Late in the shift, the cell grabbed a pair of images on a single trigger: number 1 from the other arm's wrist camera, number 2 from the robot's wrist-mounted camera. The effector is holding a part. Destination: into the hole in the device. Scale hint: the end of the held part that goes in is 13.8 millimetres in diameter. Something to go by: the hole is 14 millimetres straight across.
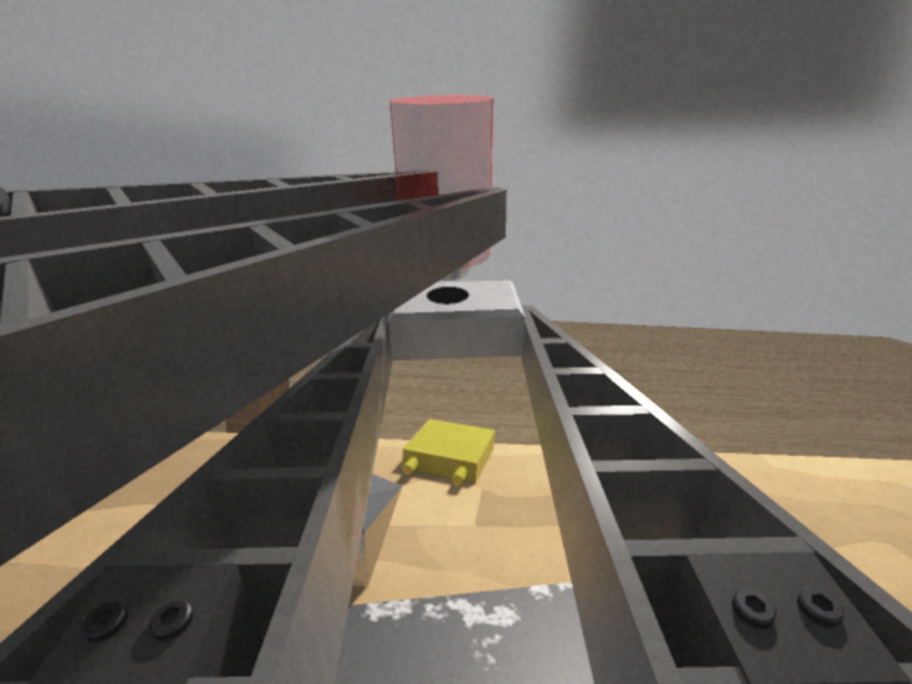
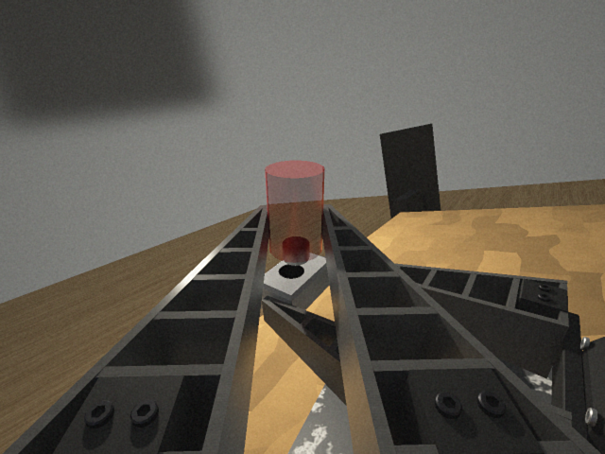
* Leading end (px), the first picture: (447, 272)
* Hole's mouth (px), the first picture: (447, 295)
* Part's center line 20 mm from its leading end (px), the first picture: (444, 207)
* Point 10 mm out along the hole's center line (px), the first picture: (446, 266)
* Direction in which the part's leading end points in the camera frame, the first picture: [0.02, 0.86, 0.52]
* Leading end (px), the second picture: (296, 258)
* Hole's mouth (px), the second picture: (291, 271)
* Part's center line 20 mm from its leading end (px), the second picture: (295, 224)
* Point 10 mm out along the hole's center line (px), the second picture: (291, 255)
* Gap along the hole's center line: 9 mm
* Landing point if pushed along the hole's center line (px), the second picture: (296, 272)
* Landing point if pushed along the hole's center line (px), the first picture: (447, 299)
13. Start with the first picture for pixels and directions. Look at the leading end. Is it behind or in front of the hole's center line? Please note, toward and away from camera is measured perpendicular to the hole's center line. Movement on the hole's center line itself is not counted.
In front
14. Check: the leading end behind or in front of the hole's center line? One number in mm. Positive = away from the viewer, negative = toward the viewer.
-3
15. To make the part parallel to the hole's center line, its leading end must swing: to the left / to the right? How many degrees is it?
Left, 0.2°
